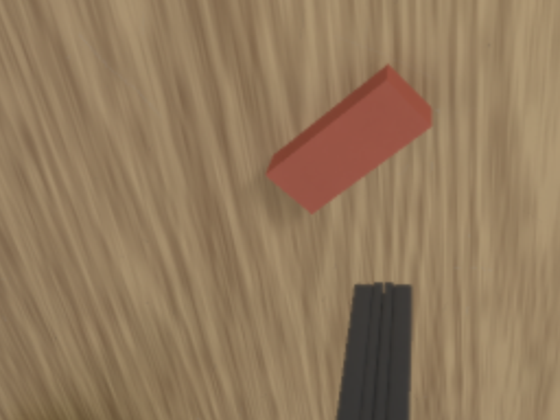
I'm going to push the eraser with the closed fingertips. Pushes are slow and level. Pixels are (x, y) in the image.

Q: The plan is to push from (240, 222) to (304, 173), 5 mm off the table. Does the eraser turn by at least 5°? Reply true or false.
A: false
